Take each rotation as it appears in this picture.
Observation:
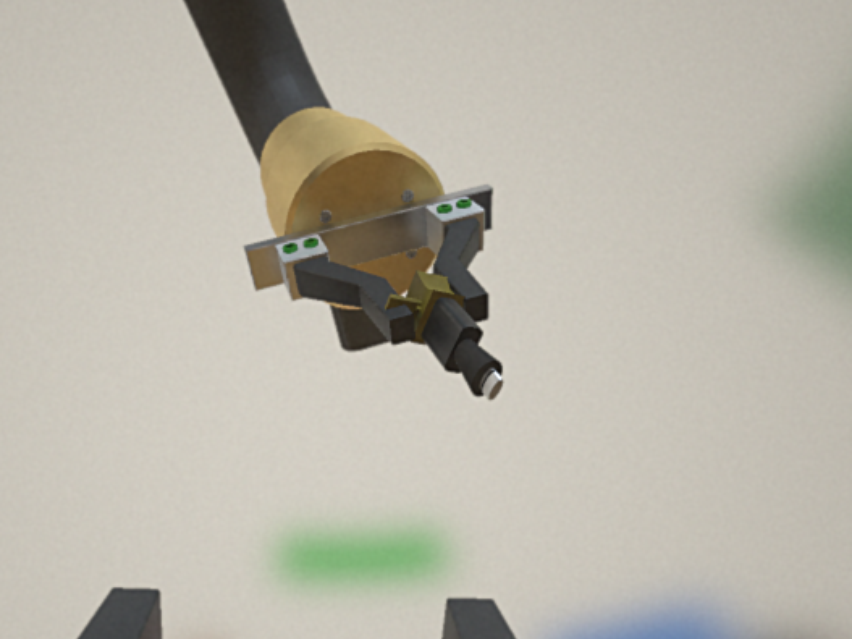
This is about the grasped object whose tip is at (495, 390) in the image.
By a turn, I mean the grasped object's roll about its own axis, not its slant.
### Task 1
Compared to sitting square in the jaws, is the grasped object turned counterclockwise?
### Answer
No
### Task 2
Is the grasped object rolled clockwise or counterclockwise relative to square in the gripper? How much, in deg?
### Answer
Clockwise, 27.3 deg
